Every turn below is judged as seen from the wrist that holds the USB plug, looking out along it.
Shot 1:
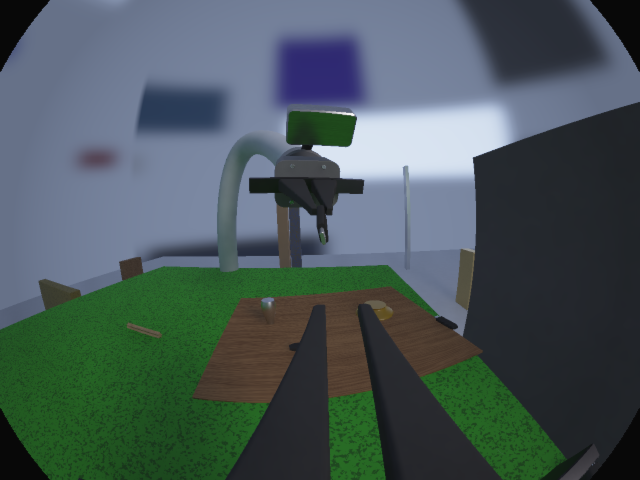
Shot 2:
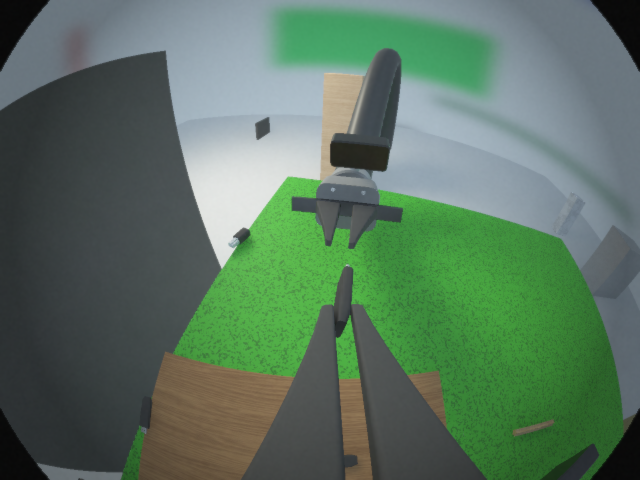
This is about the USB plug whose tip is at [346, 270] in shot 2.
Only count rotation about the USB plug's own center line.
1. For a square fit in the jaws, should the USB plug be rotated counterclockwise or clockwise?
Counterclockwise

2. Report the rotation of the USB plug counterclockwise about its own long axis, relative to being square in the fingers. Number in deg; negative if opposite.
-15.6

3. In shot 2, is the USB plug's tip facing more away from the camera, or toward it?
Away
